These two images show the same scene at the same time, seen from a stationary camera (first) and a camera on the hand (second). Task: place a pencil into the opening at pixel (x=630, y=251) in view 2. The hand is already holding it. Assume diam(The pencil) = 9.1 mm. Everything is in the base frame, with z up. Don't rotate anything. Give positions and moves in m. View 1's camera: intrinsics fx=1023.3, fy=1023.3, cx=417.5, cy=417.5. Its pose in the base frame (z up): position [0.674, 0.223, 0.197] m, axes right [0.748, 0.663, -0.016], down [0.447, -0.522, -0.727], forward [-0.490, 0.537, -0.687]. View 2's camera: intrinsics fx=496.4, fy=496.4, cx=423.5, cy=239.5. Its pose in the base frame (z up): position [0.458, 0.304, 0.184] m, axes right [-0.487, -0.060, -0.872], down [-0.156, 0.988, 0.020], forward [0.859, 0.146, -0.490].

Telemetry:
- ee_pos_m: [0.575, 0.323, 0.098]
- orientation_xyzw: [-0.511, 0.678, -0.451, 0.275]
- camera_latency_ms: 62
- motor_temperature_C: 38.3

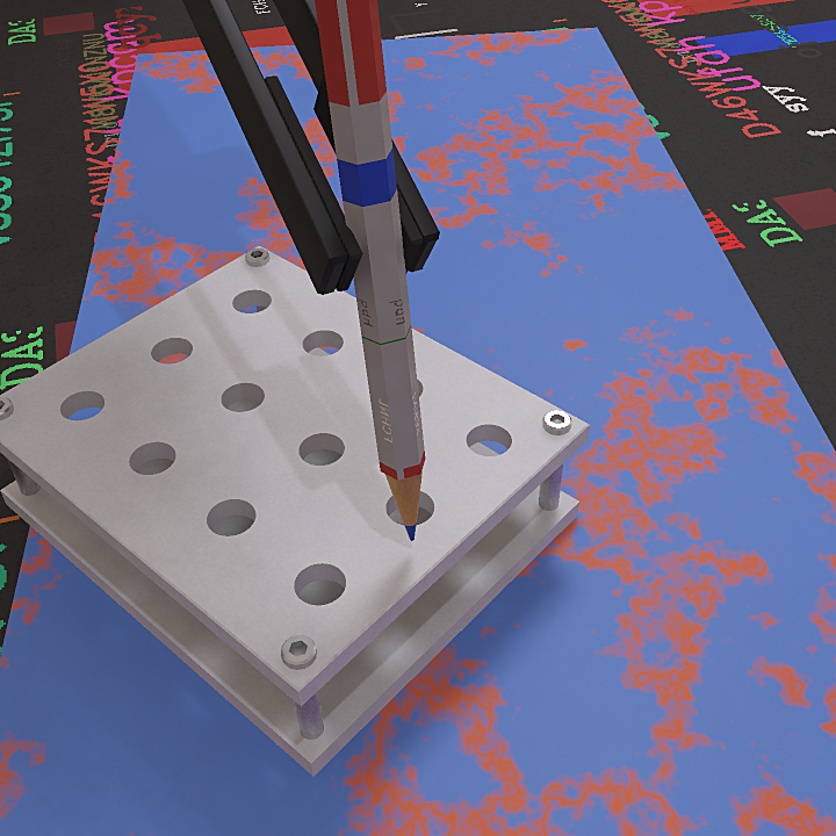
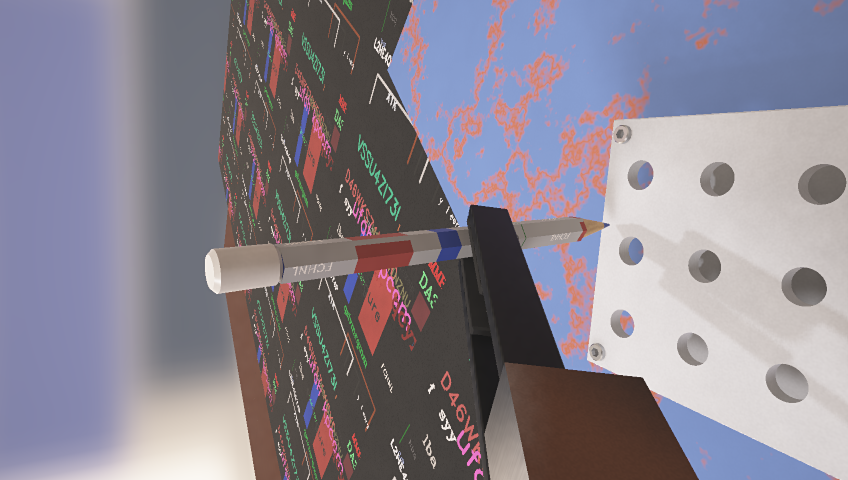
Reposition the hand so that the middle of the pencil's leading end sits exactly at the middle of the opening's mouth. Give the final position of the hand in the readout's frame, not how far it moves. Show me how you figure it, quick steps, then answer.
Now at [0.575, 0.323, 0.098]
Move by [-0.008, 0.008, -0.003]
x: 0.575 - 0.008 = 0.567
y: 0.323 + 0.008 = 0.331
z: 0.098 - 0.003 = 0.095
So: [0.567, 0.331, 0.095]
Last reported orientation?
[-0.511, 0.678, -0.451, 0.275]
